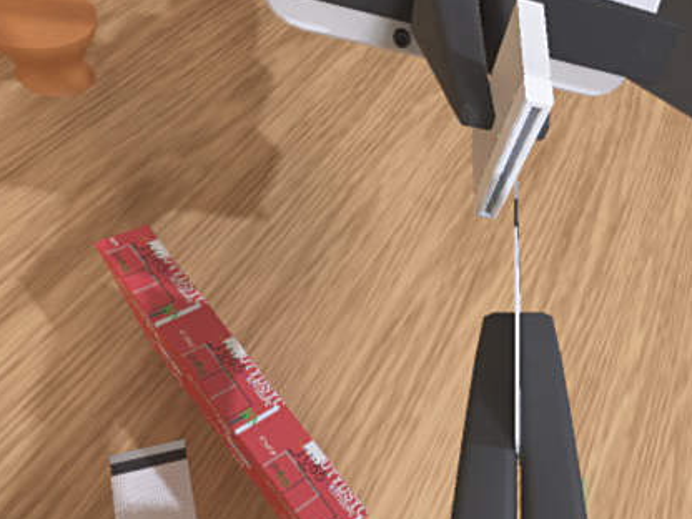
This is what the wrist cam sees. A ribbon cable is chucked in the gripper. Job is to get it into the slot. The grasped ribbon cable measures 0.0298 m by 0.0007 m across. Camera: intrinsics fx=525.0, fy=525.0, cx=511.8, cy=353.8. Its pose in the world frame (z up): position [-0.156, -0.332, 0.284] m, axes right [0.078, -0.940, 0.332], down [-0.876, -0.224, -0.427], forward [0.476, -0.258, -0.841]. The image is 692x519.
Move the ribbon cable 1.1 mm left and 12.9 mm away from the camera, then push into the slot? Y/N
No. That move goes the wrong way. Swing the ribbon cable's tail end 3.2° right, pivoting on its tip. Roll it 19.7° clockwise, as seen from its tail end. Shift the ribbon cable 1.1 mm left and 12.9 mm towards the camera. Then guide it straight in.
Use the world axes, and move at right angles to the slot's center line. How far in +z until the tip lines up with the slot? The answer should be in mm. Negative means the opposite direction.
11.5
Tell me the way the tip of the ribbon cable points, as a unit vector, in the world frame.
[0.98, 0.13, 0.12]
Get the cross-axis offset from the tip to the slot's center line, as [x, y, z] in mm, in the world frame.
[-2.2, 5.6, 11.5]
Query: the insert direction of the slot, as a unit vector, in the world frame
[0.98, 0.18, 0.10]
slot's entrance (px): [508, 168]
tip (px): [517, 225]
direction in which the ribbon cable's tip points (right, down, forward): [0.00, -0.94, 0.33]
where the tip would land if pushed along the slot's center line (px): [516, 208]
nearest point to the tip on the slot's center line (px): [509, 187]
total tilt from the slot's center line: 3.2°
